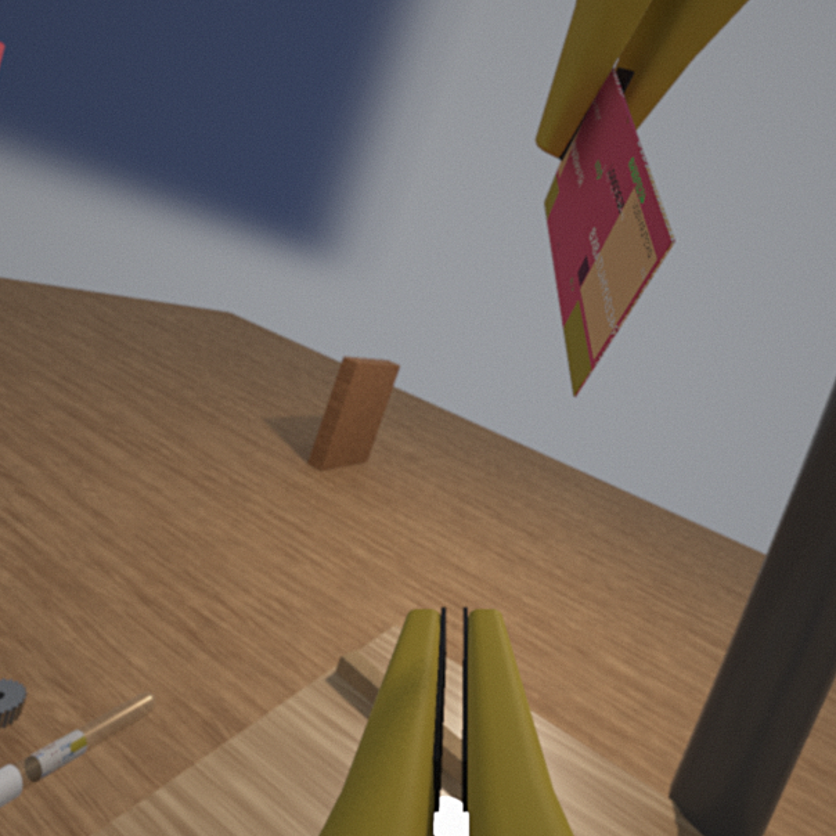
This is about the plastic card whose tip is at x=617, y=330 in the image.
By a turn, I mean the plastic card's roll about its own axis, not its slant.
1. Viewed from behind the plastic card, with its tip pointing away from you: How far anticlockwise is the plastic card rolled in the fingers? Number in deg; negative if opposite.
-13
